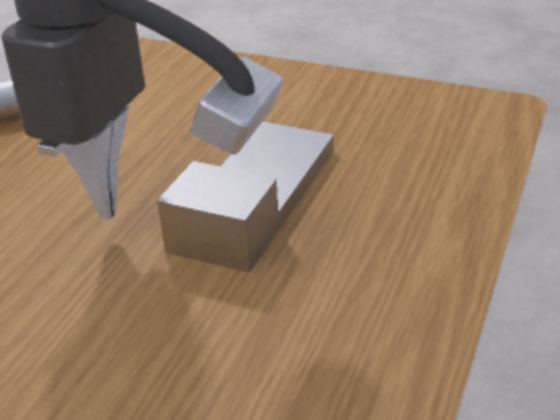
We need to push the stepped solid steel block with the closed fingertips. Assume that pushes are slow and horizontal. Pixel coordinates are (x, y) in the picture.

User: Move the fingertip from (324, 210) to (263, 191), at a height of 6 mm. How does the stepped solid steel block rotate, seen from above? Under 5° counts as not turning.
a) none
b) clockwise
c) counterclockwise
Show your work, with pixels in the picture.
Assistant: In the picture, it goes mostly left.
The center of mass is at (243, 195). Projected to the push's height, it's at (244, 205).
The push's line passes above the center of mass.
Pushing left, above the center of mass, turns it counterclockwise.
Answer: c
